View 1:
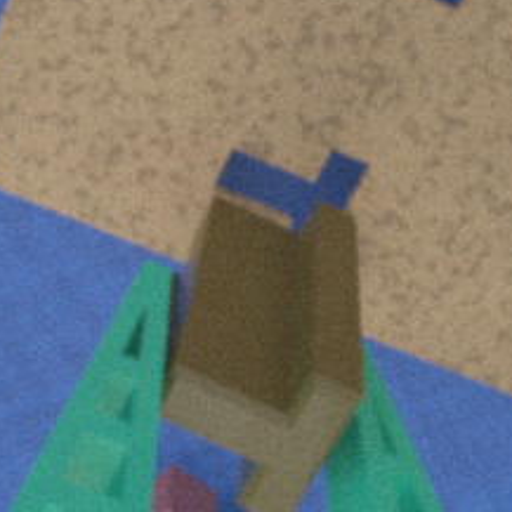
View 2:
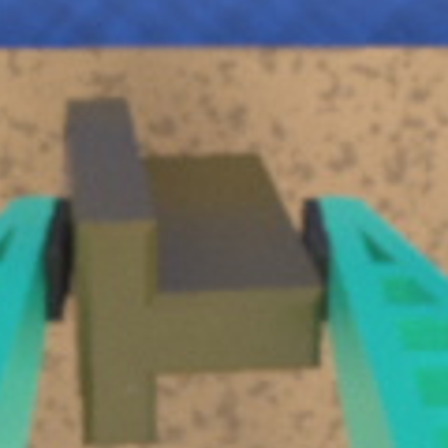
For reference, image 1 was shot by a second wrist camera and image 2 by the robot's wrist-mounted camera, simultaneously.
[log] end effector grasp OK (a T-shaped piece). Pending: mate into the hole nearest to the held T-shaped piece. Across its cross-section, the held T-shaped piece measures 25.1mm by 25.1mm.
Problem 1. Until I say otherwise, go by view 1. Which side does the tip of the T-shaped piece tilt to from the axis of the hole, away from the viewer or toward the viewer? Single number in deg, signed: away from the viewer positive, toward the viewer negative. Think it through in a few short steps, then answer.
If it were straight, the T-shaped piece would be seen about 34° from end-on
It's seen about 32° from end-on
Its tail end leans 34 - 32 = 2° toward the viewer, so its tip points away from the viewer
Answer: +2
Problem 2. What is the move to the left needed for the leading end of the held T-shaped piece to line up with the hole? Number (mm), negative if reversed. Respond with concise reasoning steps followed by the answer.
Tip at (265, 238), hole at (282, 193)
Gap along the axis ≈ 7.0 mm
Pushed straight in, it lands at (265, 217)
Its miss has a component of 17.3 px to the left
Scale that way ≈ 5.16 px/mm
Offset = 17.3 / 5.16 = 3.4 mm
Answer: -3.4
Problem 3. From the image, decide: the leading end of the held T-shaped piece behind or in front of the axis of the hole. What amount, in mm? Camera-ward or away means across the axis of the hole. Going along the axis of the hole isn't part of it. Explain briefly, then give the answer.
View 1: tip at (265, 238), hole at (282, 193)
View 2: tip at (163, 186), hole at (158, 211)
Let g be the gap along the axis, d the offset away from view 1's camera, and s the offset to the right in view 1
s ≈ -3.3 mm
In view 1 it looks 8.1 mm out along the axis: 0.52 g + 0.85 d + 0.01 s = 8.1
In view 2 it looks -3.4 mm out along the axis: 0.35 g - 0.84 d + 0.42 s = -3.4
Solving: g = 7.0 mm, d = 5.3 mm
Answer: 5.3 mm behind
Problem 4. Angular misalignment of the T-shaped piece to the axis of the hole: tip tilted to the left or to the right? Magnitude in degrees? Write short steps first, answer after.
Tip at (265, 238)
30 mm back along its center line: (252, 345)
If it were straight, that would be at (267, 350)
The difference has a component of 14.4 px to the left
At about 6.39 px/mm, that's 14.4 / 6.39 = 2.3 mm
Its tail end leans asin(2.3 / 30) = 4° that way, so its tip points to the right
Answer: 4° right
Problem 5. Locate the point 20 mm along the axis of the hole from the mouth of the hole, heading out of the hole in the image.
(285, 255)
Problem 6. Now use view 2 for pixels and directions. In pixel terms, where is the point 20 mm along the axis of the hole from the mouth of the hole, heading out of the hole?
(158, 267)
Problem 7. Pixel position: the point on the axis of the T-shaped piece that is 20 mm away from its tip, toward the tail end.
(177, 240)
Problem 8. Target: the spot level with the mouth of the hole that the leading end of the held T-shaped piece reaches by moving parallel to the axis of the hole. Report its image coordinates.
(163, 169)
